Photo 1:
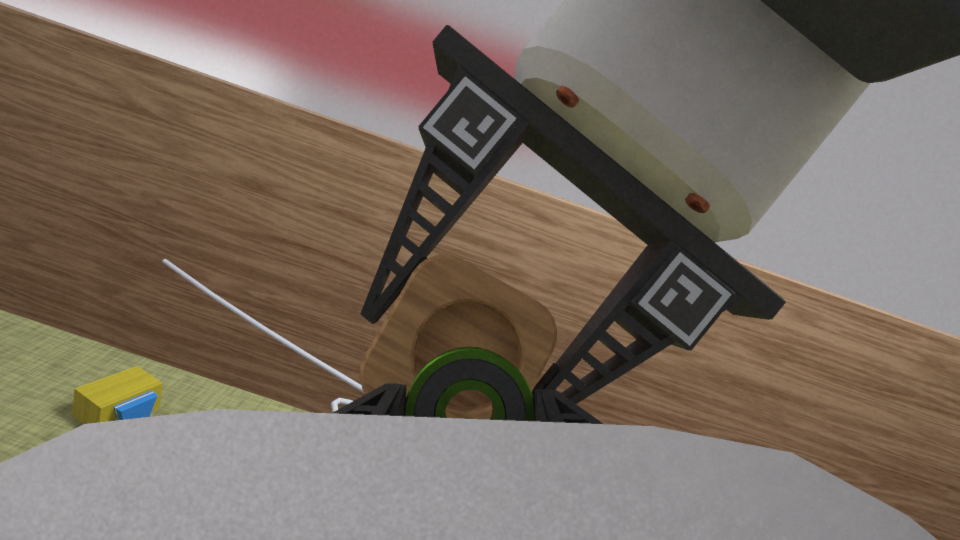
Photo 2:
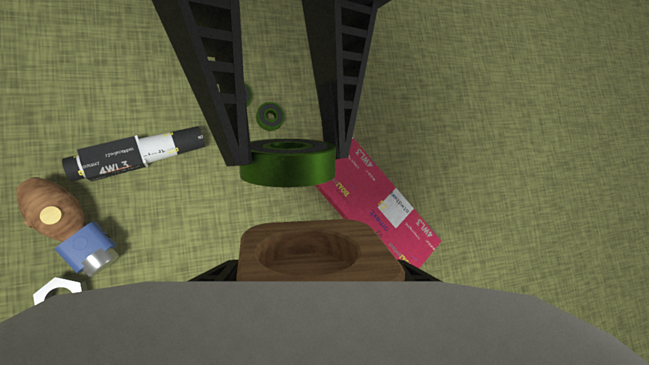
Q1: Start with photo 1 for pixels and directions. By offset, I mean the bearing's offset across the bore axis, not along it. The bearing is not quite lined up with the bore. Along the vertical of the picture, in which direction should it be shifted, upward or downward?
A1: Upward
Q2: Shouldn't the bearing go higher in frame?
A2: Yes
